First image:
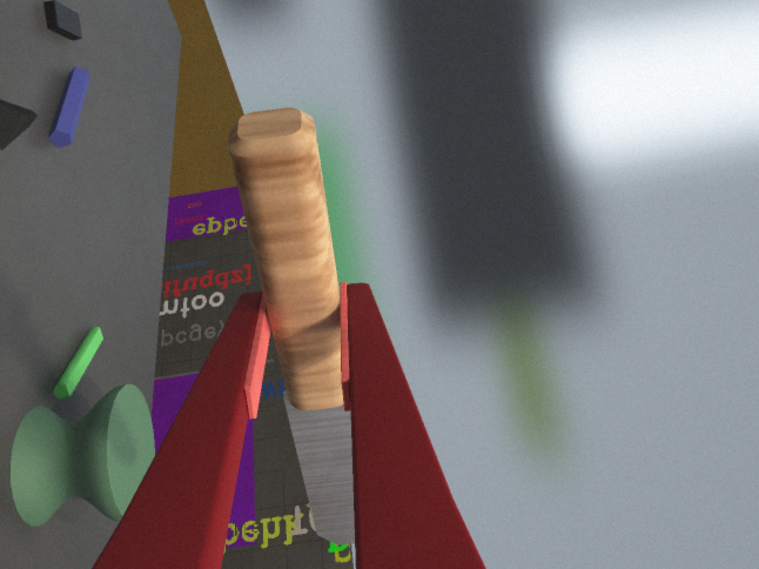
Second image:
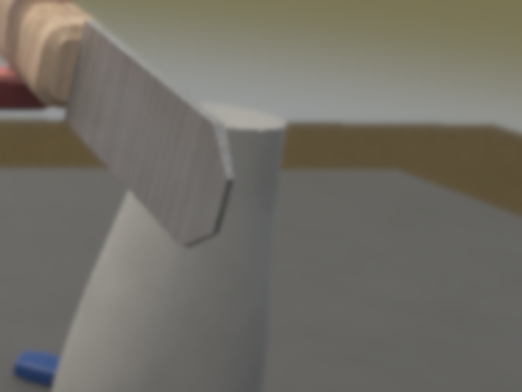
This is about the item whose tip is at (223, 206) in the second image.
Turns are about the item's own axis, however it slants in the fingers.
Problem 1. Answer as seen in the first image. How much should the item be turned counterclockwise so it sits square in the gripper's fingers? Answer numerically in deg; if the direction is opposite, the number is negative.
-2
